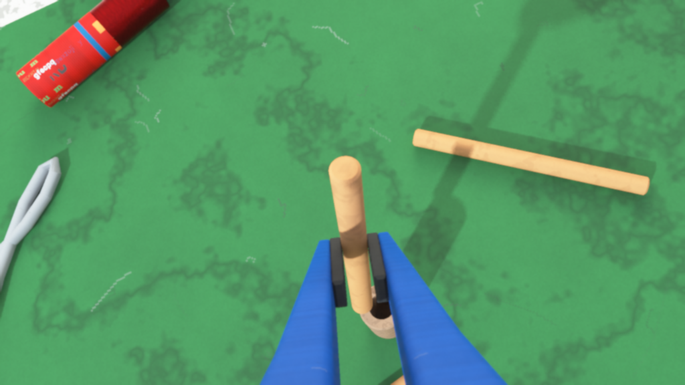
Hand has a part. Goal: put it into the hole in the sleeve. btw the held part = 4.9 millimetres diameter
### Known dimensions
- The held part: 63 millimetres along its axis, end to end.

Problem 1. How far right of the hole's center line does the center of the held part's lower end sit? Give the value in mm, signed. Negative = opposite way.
-4.2
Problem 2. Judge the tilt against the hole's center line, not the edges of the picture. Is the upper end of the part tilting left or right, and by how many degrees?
Right, 4 degrees
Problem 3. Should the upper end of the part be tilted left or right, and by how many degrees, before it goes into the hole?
Left, 4 degrees
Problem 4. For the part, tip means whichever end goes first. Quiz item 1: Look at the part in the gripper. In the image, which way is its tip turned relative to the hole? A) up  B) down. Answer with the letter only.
B
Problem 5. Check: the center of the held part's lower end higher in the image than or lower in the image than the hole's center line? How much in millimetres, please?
0.2 mm higher
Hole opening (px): [381, 306]
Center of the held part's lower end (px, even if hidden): [362, 304]
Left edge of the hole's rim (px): [368, 307]
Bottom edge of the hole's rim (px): [381, 319]
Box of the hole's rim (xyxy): [368, 294, 394, 319]
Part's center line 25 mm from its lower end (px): [357, 264]
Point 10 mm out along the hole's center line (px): [377, 300]
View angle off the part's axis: 19 deg
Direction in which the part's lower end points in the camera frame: [0.07, 0.47, 0.88]
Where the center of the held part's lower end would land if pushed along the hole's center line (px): [363, 306]
